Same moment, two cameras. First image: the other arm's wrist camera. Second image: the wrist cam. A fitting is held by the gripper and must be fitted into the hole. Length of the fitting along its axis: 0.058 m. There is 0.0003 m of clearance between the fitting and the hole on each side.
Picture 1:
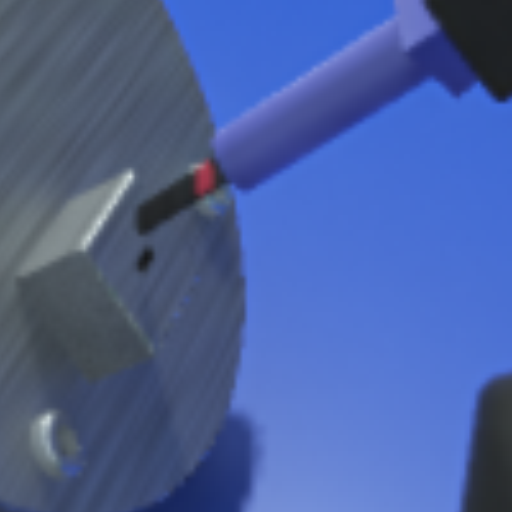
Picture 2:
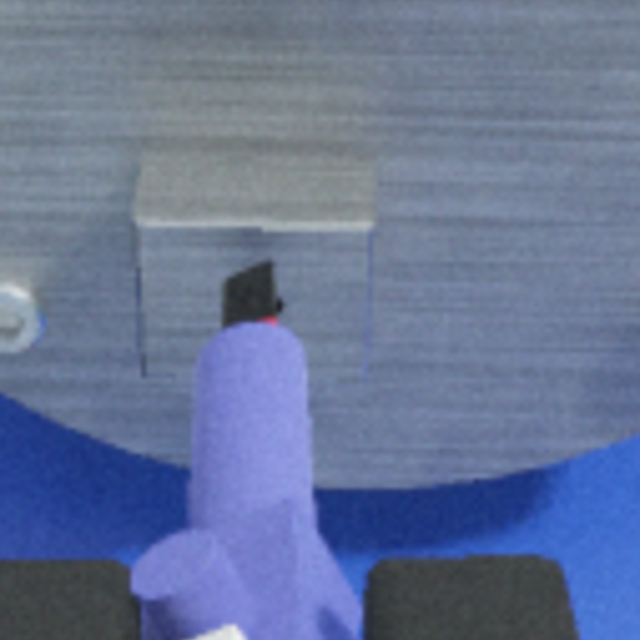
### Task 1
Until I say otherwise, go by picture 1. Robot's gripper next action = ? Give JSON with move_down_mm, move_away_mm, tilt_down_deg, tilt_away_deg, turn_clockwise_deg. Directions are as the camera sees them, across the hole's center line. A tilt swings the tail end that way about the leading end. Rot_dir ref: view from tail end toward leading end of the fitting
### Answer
{"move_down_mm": 3.9, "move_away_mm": 1.5, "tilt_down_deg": 6, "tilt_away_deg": -1, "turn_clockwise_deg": 26}
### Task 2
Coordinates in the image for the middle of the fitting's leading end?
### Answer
(138, 221)
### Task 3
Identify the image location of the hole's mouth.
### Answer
(145, 260)
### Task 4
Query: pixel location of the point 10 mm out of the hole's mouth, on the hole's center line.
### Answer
(221, 225)
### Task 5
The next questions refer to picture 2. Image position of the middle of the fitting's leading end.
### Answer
(249, 273)
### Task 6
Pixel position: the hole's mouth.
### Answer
(253, 305)
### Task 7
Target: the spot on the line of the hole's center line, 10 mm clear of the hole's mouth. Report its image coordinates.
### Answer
(246, 387)
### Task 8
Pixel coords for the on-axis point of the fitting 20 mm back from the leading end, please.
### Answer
(250, 425)
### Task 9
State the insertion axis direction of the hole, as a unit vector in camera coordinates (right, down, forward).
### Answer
[0.04, -0.66, 0.75]
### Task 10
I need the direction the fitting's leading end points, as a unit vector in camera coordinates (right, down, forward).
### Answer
[-0.02, -0.58, 0.81]
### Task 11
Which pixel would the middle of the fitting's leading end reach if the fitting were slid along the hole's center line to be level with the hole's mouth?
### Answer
(250, 256)
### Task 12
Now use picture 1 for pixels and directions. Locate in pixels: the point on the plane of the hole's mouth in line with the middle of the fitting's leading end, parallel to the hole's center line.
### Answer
(122, 229)
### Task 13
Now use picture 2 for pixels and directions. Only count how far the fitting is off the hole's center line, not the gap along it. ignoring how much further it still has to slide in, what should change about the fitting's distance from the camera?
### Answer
make it farther
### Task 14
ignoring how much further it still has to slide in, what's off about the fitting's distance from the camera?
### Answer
it's too close
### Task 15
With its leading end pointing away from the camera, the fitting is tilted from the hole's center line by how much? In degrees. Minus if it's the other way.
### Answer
6
